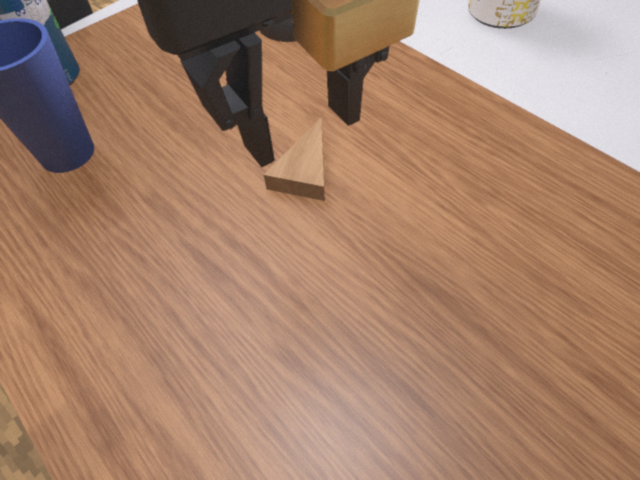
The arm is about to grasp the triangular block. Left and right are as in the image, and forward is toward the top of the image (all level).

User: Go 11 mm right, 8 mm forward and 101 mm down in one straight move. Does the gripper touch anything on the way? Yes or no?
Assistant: Yes
